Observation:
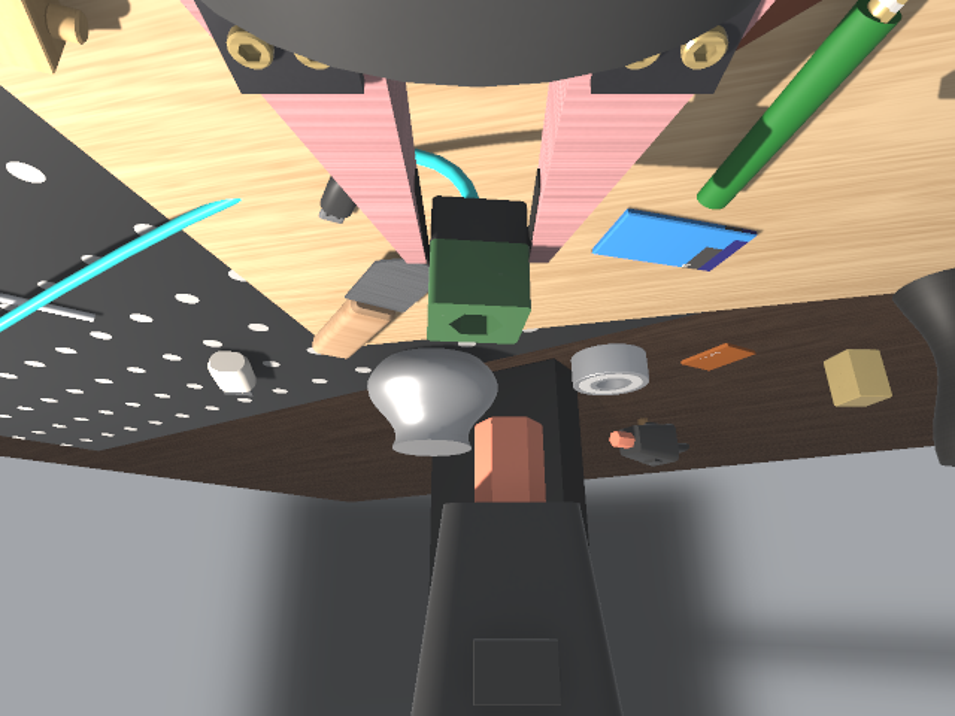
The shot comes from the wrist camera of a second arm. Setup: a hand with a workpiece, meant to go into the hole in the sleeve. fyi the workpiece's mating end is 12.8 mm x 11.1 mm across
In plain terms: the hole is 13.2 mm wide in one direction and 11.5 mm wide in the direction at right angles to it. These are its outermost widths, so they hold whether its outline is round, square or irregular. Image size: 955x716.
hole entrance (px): x=476, y=325
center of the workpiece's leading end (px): x=508, y=424
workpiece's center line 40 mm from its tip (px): x=513, y=663
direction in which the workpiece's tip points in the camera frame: [0.00, -0.93, 0.36]
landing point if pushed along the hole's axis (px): x=505, y=287
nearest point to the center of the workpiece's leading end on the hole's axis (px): x=476, y=445
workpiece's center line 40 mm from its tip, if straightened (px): x=513, y=663

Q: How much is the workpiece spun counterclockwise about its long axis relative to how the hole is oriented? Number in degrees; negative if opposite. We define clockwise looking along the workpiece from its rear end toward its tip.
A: 8.2

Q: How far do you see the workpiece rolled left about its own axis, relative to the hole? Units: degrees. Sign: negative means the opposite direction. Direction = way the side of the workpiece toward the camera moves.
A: 8.2

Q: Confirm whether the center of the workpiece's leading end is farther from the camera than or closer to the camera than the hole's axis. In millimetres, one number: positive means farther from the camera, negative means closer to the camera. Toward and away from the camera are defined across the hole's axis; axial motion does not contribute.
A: -18.9

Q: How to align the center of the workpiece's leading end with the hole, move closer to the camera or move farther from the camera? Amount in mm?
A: farther, 18.9 mm
